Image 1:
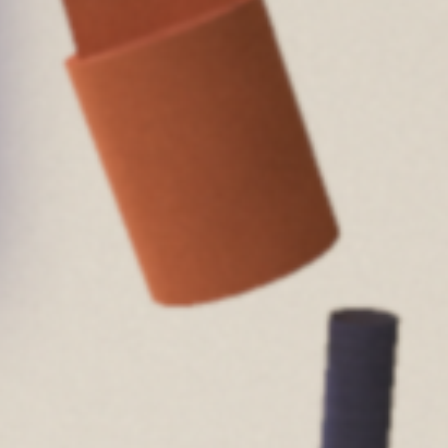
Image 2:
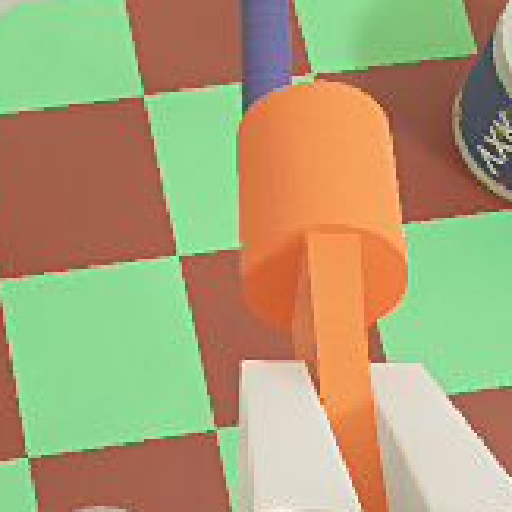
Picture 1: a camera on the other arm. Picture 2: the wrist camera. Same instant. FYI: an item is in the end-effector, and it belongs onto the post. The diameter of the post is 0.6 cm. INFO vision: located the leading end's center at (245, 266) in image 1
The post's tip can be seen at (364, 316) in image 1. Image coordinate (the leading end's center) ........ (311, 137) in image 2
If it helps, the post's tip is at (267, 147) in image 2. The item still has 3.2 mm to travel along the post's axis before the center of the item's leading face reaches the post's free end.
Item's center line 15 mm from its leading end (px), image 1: (187, 100)
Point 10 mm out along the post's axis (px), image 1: (372, 198)
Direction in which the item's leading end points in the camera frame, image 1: [0.35, 0.88, 0.32]
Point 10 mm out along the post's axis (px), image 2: (269, 227)
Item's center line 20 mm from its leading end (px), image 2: (323, 271)
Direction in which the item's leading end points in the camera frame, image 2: [0.03, -0.73, 0.68]
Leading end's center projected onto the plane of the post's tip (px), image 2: (310, 111)
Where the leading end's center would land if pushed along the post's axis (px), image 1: (244, 302)
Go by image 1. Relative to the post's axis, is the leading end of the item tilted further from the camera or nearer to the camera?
Further
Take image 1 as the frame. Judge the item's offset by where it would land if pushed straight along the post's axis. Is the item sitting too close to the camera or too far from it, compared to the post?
Too far
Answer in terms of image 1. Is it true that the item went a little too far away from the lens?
Yes
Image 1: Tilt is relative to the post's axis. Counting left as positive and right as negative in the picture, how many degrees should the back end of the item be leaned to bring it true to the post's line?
-21°
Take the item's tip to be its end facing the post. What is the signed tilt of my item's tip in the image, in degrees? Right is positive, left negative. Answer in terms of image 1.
21°
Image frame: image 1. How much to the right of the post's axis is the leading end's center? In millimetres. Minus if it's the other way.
-10.2
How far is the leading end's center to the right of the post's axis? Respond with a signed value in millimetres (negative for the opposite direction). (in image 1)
-10.2
